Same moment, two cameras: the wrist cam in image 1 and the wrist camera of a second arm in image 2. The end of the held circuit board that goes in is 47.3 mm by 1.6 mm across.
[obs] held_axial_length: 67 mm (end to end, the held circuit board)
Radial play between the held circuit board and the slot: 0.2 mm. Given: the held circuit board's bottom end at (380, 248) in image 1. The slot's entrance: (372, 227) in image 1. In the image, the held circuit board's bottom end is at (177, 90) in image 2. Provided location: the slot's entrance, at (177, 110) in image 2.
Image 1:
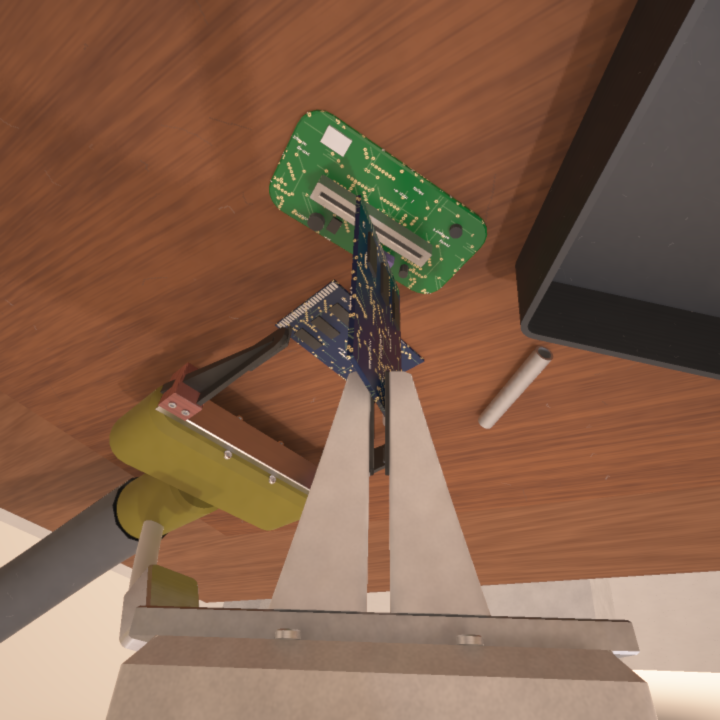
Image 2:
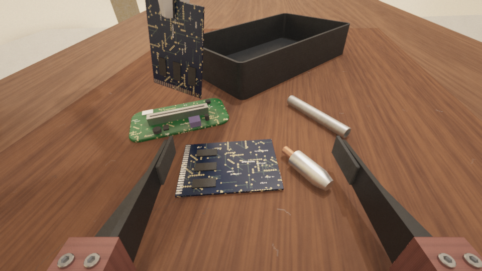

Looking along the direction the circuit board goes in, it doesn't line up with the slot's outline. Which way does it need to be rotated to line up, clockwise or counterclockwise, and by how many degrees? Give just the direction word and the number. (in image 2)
counterclockwise 40.5
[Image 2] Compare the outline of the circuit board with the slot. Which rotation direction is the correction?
Counterclockwise
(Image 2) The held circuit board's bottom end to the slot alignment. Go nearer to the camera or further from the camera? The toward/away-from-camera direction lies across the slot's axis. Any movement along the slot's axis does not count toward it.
nearer
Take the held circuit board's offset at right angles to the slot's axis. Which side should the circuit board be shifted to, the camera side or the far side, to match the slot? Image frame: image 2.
The camera side, 4 mm.
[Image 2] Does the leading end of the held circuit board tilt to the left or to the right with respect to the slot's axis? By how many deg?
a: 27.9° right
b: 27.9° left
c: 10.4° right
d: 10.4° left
d
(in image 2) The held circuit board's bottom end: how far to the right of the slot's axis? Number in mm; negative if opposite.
+4
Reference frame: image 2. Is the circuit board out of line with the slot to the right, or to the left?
right
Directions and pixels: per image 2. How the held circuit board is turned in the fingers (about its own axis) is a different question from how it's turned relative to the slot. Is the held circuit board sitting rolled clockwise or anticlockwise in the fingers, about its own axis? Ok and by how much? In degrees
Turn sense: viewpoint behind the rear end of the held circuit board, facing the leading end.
17.9° anticlockwise
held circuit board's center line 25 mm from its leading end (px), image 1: (379, 297)
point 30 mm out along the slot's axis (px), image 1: (359, 271)
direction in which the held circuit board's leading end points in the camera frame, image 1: [0.03, -0.80, 0.59]
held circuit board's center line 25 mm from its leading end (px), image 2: (175, 61)
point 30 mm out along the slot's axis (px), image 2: (169, 79)
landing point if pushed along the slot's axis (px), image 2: (181, 107)
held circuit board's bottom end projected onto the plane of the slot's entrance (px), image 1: (386, 223)
